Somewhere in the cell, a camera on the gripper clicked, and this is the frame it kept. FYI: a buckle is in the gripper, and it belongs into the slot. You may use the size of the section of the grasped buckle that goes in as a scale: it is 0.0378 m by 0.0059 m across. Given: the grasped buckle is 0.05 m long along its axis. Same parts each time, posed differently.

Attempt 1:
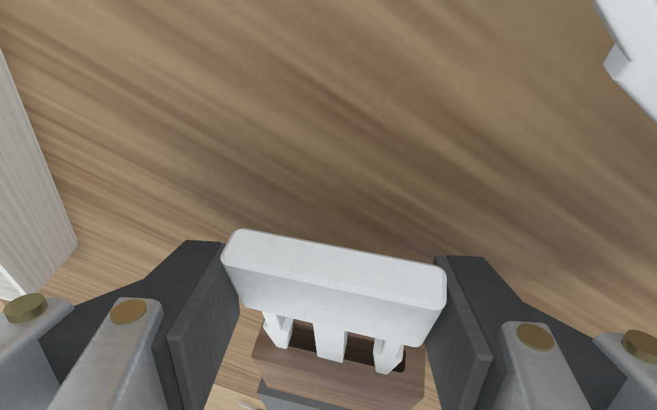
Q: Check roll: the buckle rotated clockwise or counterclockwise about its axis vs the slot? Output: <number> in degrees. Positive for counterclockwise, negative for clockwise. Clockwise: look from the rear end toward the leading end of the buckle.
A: -1.3
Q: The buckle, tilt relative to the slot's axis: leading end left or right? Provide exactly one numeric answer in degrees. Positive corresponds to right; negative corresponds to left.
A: 2.0
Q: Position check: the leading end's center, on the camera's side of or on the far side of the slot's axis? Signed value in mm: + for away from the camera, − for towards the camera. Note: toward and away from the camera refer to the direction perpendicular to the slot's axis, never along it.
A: -1.9
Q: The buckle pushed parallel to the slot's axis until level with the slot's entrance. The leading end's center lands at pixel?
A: (332, 351)
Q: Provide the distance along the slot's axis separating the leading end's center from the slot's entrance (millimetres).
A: 0.8 mm

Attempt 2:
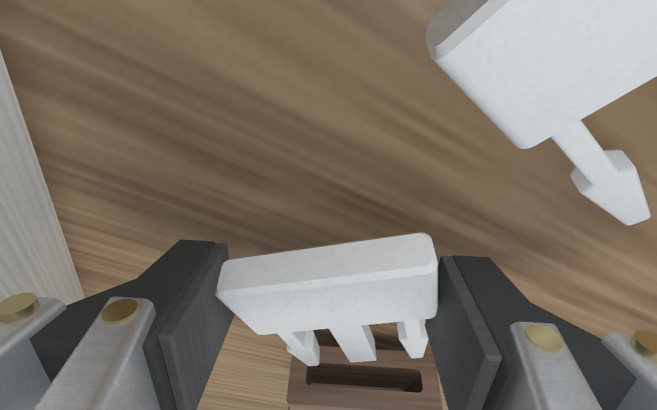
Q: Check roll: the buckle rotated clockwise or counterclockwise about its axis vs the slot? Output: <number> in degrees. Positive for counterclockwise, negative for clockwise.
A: 3.3
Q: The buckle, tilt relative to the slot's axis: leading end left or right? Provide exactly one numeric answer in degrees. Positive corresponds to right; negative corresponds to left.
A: 15.0
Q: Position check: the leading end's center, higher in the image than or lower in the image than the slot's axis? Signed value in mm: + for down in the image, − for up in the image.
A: -1.8
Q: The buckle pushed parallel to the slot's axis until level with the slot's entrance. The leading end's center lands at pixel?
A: (356, 371)
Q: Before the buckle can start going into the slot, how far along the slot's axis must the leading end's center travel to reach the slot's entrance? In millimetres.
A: Can't tell exactly from nearly end-on: roughly 17 to 31 mm. A look from the side would settle it.
